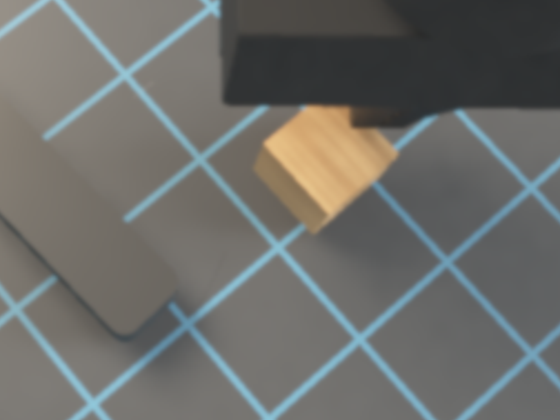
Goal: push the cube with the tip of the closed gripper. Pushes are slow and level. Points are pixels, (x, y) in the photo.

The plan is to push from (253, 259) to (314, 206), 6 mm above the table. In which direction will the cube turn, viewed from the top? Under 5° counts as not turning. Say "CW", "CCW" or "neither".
CCW
